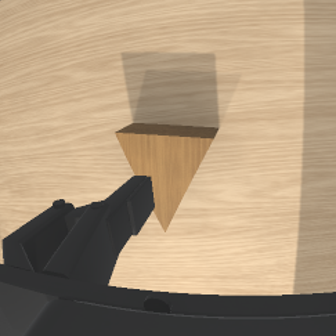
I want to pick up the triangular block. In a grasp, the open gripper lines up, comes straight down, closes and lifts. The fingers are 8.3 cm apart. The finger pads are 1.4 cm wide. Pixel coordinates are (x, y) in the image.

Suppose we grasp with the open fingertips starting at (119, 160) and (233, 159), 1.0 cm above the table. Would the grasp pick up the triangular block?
Yes.
